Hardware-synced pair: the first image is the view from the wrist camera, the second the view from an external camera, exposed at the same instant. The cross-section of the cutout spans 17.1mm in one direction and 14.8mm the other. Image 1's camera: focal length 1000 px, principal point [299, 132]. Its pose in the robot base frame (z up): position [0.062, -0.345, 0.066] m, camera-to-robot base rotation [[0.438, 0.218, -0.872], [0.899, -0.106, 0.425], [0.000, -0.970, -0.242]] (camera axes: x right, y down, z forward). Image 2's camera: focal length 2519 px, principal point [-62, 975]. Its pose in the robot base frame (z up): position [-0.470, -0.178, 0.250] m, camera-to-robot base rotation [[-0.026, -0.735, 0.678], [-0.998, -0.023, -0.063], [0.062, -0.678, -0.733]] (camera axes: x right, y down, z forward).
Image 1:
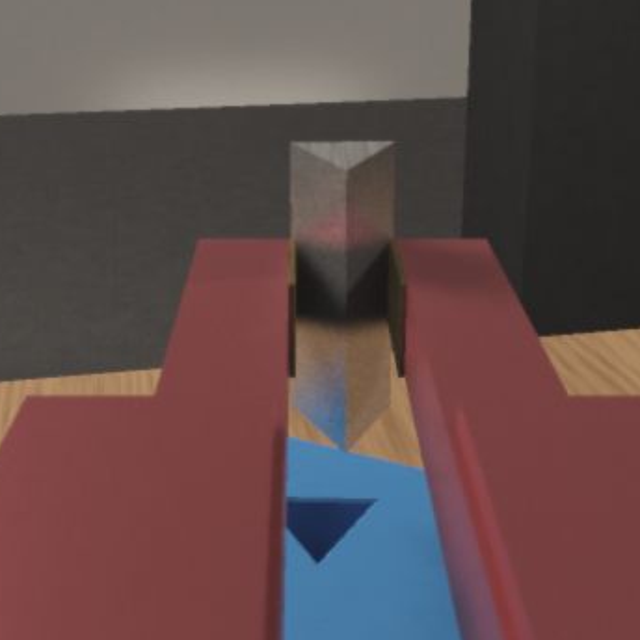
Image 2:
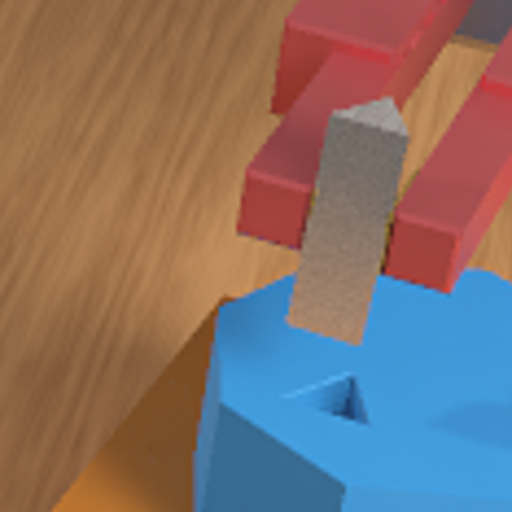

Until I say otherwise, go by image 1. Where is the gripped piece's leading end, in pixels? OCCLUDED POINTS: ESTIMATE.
[342, 420]

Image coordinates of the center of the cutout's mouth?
[318, 518]

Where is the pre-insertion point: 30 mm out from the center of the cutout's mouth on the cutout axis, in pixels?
[319, 337]

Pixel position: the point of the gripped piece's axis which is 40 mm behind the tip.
[343, 166]

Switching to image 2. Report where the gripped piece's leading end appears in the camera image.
[330, 325]

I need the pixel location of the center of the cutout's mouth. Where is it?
[335, 397]

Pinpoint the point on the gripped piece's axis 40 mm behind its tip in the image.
[374, 127]

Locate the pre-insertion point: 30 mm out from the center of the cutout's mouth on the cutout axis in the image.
[363, 261]

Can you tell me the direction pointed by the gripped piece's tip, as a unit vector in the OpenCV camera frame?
[-0.09, 0.70, 0.71]

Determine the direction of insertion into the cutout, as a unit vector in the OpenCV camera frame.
[-0.06, 0.68, 0.73]

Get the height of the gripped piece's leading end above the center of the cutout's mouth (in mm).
16 mm

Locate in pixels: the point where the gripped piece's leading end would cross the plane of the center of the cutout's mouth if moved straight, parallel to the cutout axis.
[315, 395]

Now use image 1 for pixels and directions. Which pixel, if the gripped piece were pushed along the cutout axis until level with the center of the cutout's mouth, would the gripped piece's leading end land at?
[341, 514]

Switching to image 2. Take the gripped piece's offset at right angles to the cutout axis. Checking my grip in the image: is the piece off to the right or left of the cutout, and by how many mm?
Left, 4 mm

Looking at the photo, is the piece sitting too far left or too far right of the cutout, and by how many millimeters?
Too far left, 4 mm

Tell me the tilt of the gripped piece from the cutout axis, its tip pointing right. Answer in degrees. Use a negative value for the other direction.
-1

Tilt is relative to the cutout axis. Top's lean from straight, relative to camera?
2° away from the camera.

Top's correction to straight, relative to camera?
2° toward the camera.

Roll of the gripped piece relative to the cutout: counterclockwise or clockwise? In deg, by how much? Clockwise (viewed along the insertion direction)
counterclockwise, 2 degrees
